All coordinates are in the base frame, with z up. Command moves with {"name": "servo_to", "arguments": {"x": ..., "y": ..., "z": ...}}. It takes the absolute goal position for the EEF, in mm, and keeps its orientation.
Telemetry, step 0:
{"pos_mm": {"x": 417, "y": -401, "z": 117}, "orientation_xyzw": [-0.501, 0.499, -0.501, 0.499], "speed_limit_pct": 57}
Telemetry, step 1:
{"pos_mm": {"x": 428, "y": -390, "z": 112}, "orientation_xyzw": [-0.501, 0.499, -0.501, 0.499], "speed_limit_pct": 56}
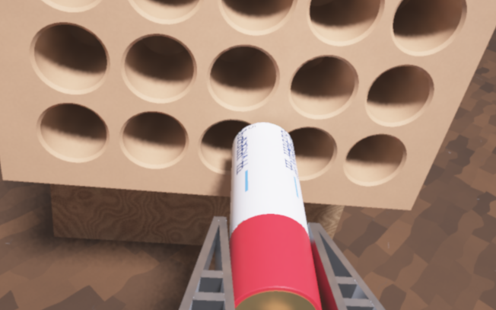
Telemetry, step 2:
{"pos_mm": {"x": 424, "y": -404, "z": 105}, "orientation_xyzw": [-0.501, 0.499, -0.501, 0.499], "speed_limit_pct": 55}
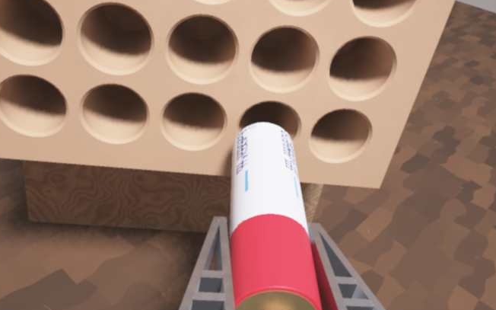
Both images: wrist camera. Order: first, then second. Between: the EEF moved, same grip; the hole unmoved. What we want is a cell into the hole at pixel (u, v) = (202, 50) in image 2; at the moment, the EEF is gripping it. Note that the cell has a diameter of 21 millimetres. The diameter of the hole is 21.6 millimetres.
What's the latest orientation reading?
[-0.501, 0.499, -0.501, 0.499]
